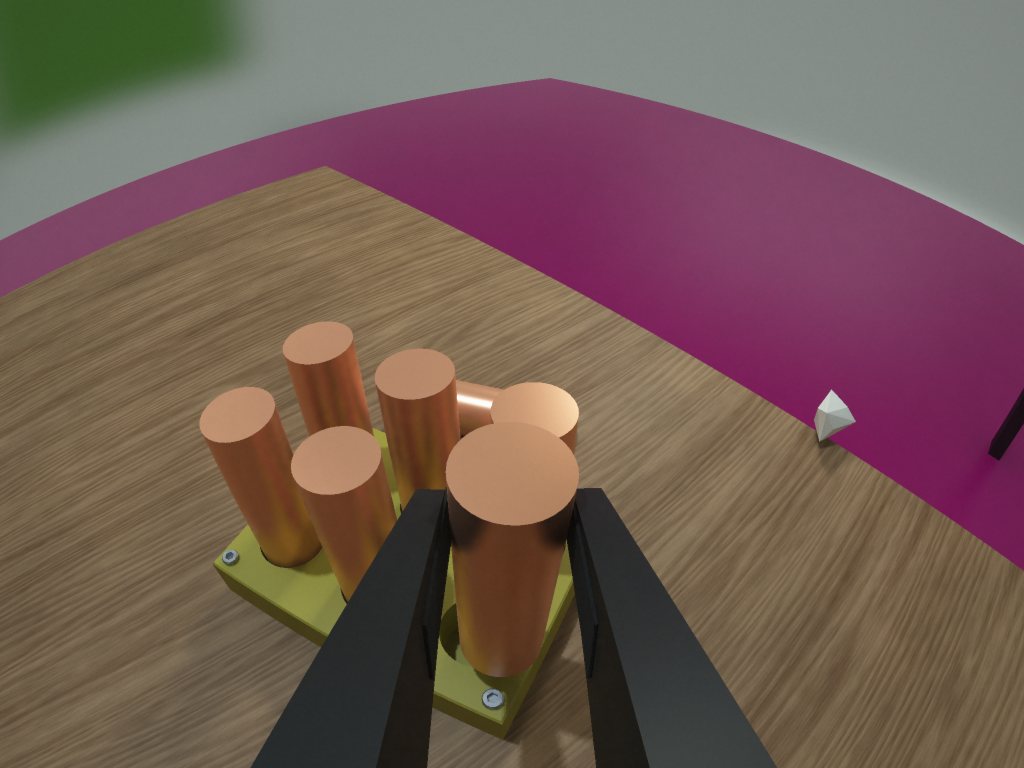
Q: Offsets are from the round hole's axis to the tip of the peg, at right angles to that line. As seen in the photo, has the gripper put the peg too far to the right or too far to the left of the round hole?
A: It has put it too far to the right.

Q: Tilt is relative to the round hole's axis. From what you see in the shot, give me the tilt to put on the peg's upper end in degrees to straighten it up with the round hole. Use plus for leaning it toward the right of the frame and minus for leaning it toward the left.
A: -2°

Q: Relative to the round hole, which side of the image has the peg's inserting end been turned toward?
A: Left

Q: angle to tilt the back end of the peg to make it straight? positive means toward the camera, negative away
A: -3°

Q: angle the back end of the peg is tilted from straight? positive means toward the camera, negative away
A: +3°

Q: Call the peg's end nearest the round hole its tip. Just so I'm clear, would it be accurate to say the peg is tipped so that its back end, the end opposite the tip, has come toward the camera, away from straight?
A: Yes

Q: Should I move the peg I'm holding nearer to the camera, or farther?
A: I should move it farther.

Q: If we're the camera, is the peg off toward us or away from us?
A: toward us
